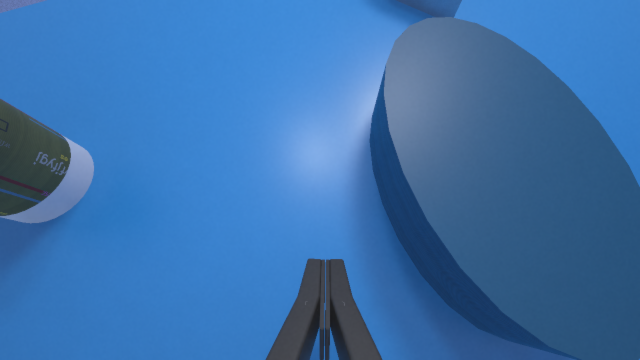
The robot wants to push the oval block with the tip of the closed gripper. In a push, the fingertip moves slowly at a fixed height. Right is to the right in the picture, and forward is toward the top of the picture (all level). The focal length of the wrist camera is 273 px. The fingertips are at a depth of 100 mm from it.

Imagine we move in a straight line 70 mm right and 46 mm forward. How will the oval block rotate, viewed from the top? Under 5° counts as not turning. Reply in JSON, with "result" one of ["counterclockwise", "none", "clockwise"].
{"result": "none"}
